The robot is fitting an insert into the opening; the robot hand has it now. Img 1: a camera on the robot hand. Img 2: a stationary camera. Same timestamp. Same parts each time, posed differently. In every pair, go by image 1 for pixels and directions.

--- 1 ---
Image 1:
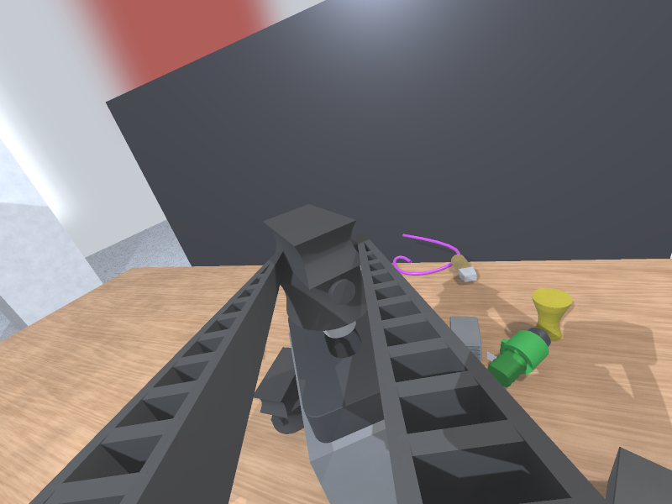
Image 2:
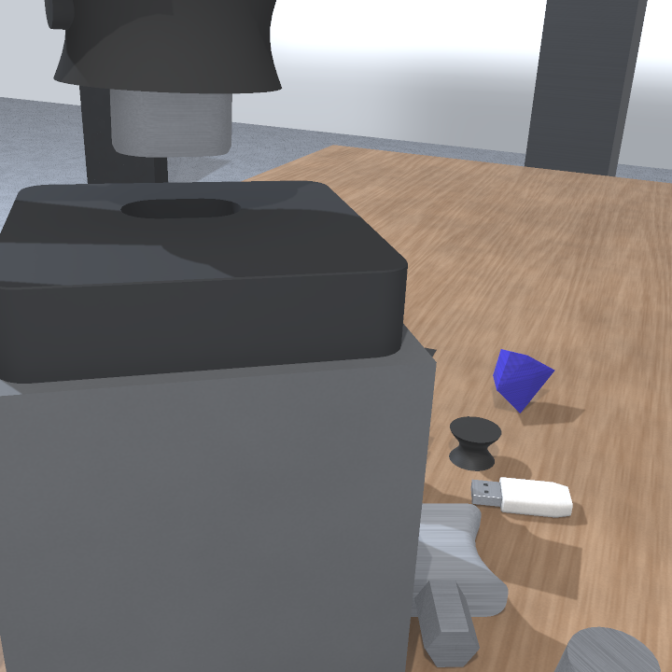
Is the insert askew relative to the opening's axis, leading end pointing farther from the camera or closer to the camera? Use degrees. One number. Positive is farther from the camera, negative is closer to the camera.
-2
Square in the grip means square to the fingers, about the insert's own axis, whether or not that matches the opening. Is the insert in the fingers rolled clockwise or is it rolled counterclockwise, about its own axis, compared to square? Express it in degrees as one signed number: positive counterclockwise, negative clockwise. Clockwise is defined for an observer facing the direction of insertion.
27
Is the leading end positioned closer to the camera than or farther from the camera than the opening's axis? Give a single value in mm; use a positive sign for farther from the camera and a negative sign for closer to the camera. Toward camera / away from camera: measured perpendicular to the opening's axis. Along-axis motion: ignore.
-1.8
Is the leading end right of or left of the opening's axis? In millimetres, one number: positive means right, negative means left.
-1.1
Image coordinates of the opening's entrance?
x=342, y=338
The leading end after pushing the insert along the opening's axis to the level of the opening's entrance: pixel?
x=341, y=340

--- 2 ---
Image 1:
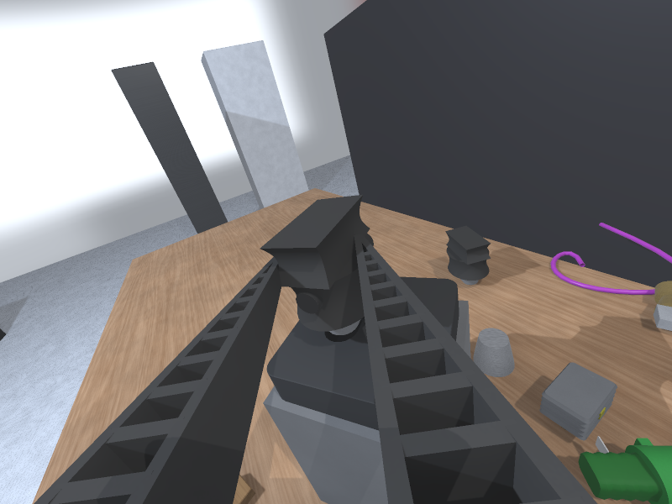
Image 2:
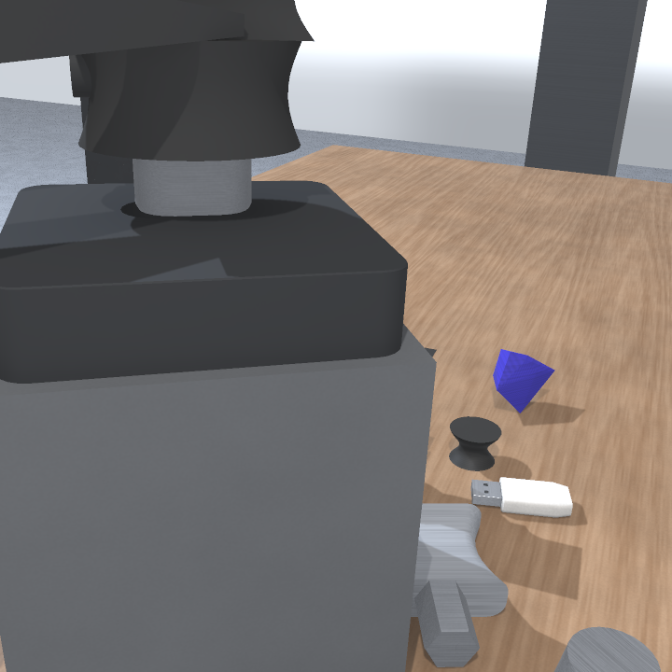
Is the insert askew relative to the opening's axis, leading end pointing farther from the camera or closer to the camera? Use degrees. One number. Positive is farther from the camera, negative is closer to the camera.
0
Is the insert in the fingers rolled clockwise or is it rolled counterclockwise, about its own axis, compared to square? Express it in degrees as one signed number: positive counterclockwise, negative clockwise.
-24
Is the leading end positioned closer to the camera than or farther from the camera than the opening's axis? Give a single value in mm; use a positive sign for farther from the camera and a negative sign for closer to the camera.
3.1
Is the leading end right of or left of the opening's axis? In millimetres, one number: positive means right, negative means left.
1.5
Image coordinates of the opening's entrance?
x=345, y=321
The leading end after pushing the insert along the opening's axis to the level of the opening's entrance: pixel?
x=346, y=317

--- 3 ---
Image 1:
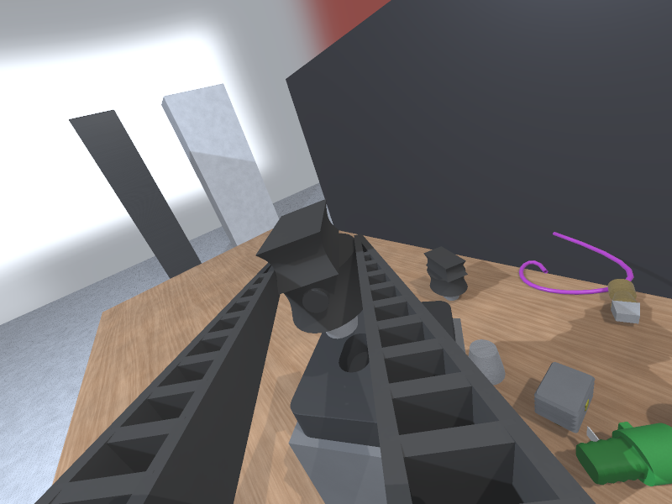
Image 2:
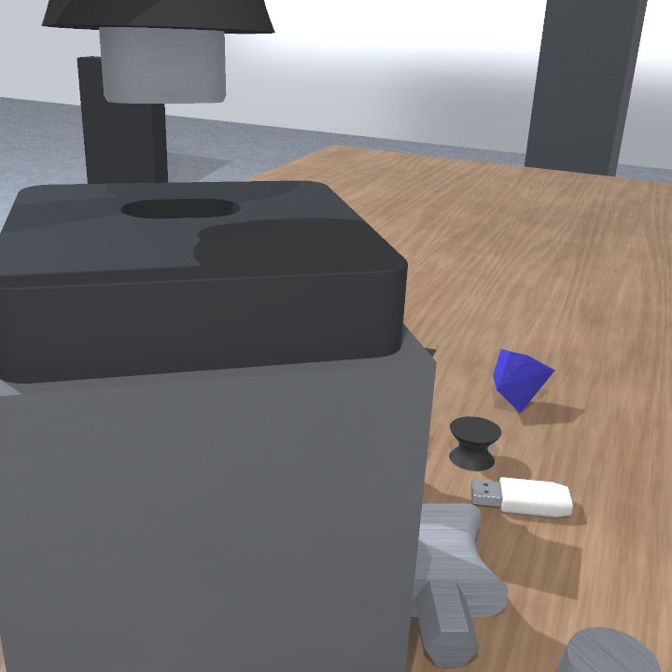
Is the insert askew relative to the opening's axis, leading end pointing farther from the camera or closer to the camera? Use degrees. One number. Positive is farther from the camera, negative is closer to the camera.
-2
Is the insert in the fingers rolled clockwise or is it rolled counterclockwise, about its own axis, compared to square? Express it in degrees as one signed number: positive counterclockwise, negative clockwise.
0
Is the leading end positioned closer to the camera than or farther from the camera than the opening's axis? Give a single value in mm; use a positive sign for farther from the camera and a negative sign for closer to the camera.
-2.3
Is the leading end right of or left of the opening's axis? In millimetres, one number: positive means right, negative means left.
-1.5
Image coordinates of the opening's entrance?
x=356, y=351
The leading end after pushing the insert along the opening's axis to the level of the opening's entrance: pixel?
x=355, y=354

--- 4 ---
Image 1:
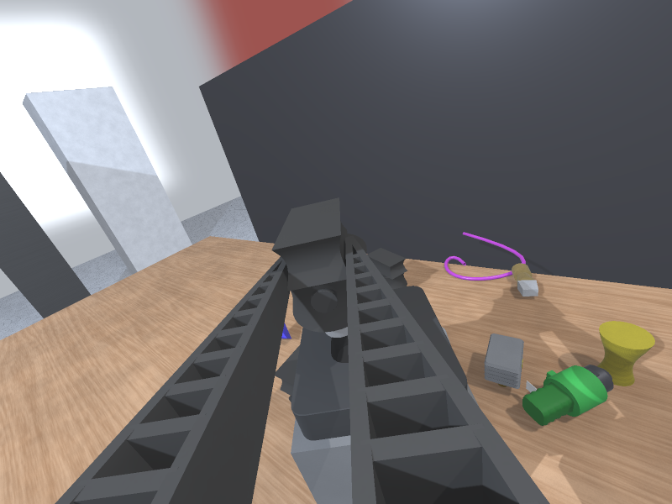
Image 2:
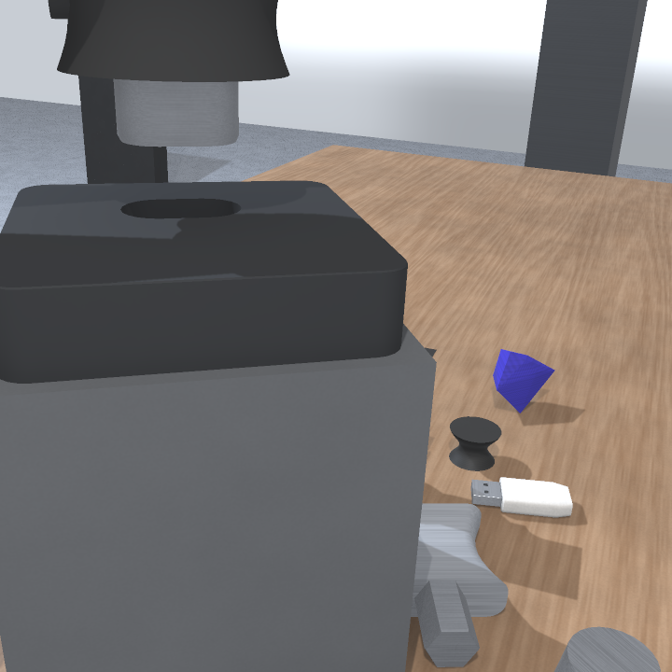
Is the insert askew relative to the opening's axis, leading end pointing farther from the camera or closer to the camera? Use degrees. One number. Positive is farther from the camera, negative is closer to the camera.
0
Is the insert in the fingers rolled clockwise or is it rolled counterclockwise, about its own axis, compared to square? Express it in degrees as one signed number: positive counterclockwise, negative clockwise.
0
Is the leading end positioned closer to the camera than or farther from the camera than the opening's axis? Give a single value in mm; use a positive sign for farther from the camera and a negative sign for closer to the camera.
0.0
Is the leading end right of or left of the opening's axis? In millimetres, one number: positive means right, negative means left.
0.0
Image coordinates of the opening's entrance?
x=346, y=342
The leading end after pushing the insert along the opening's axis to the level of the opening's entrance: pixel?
x=346, y=342
